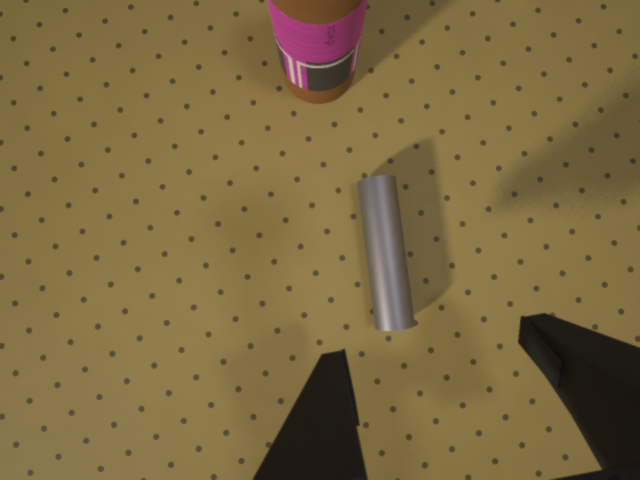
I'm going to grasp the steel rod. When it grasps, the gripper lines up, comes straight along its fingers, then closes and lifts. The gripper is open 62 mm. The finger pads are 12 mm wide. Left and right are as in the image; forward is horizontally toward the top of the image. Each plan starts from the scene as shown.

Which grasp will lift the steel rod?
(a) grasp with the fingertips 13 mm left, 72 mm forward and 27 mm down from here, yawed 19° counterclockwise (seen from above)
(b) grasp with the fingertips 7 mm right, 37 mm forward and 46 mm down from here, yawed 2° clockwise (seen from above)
(b)

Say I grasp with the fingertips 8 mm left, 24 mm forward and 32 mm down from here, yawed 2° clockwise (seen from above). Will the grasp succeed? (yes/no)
no

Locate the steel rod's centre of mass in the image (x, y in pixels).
(385, 252)

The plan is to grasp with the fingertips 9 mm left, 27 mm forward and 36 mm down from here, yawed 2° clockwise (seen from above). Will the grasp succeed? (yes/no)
no

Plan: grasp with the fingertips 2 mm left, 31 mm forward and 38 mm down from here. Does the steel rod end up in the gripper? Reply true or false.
false

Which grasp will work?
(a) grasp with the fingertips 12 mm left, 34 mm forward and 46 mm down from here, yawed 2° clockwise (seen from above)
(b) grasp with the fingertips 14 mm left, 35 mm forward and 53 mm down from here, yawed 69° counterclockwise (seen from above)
(a)

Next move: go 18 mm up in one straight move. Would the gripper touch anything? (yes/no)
no

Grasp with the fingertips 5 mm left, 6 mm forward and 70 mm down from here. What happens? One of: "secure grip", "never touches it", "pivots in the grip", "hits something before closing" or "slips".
hits something before closing

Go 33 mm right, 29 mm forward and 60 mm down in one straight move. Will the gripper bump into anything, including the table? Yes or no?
Yes
